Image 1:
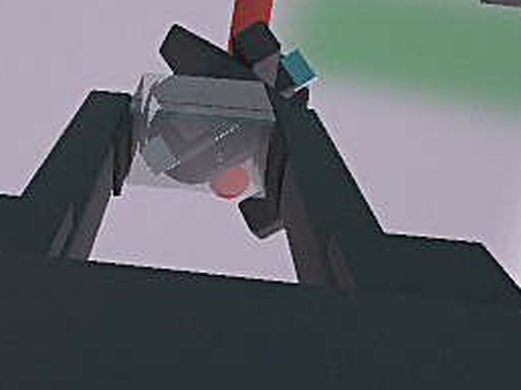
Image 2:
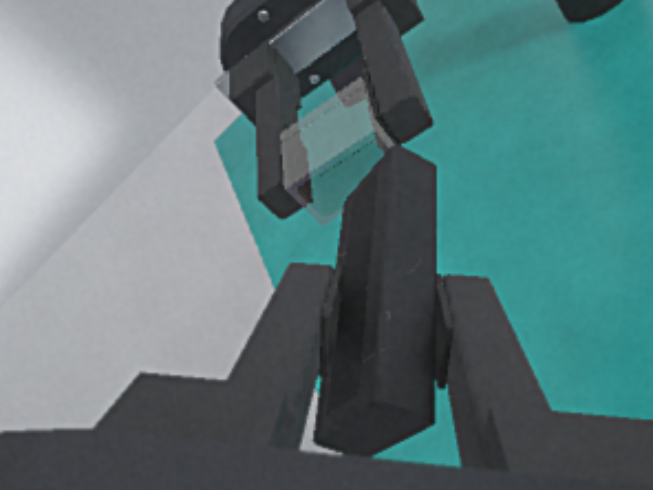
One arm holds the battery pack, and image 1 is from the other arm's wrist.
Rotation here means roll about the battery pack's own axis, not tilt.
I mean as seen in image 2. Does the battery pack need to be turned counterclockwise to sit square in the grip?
yes
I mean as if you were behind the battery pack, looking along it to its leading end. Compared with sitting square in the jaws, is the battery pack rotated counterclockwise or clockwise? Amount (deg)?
clockwise, 29.7°
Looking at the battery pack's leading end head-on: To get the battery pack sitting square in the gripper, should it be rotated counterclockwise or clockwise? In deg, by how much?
clockwise, 29.7°
